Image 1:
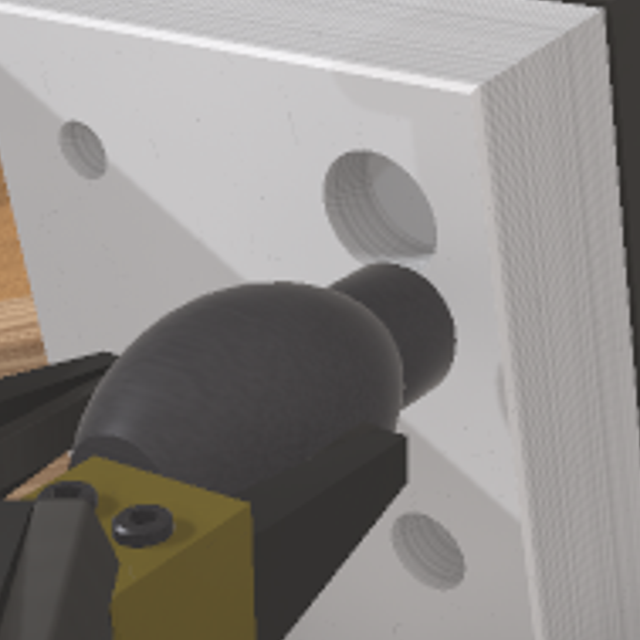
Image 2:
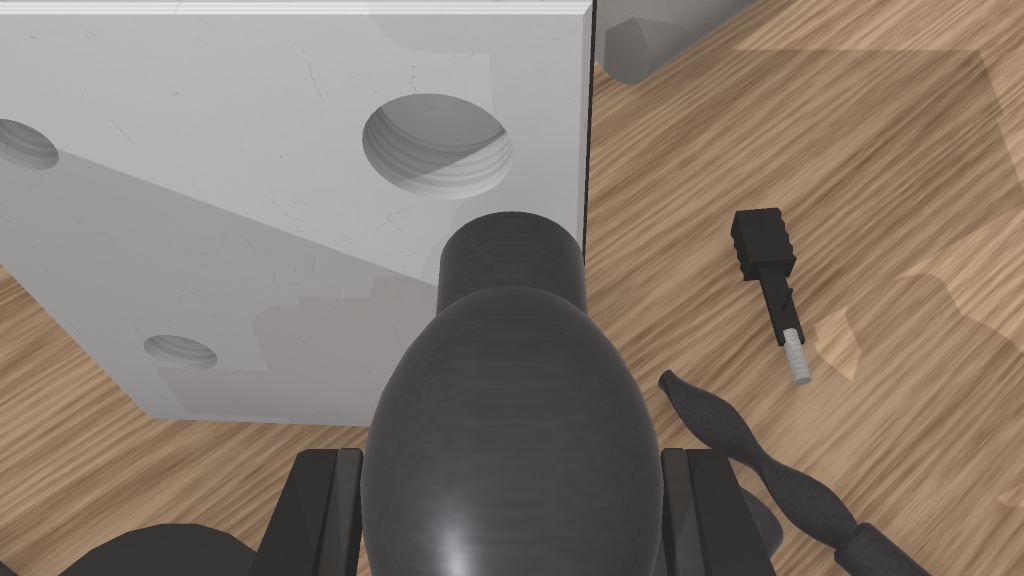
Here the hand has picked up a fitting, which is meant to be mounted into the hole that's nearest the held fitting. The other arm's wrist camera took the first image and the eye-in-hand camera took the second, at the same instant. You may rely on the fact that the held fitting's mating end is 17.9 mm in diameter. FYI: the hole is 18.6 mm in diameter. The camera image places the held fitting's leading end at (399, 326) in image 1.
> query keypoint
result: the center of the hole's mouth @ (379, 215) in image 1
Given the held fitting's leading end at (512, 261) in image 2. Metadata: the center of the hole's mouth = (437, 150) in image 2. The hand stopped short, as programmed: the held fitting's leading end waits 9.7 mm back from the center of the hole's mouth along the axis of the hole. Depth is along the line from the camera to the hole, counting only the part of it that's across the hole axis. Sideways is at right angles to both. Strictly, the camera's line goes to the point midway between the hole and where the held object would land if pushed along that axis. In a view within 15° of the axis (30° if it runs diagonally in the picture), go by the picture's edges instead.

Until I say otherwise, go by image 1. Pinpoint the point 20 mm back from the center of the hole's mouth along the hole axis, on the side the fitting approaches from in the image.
(277, 283)
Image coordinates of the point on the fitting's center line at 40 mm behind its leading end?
(188, 456)
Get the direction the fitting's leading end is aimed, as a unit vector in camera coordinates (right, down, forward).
[0.42, -0.26, 0.87]
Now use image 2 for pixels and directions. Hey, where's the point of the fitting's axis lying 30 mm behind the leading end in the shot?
(512, 475)
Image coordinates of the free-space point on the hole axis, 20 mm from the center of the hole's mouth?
(417, 284)
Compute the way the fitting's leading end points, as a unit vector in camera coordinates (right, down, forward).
[0.00, -0.74, 0.67]
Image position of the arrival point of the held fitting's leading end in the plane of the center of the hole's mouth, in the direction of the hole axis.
(516, 202)
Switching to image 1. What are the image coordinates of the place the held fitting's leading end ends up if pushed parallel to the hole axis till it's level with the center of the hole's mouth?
(444, 292)
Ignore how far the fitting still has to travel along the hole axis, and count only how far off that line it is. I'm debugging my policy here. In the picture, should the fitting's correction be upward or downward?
Upward
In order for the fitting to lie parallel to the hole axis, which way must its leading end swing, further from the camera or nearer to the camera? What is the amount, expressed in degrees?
Nearer, 8°
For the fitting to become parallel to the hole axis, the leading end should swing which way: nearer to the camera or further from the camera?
Nearer
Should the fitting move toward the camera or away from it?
away
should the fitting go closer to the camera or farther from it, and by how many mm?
farther from the camera, 1.5 mm
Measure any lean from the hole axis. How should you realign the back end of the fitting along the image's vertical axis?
Tilt it down
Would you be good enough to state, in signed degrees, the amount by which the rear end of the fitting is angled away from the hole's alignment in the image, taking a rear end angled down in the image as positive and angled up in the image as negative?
-4°
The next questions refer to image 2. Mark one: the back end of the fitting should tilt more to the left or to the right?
left
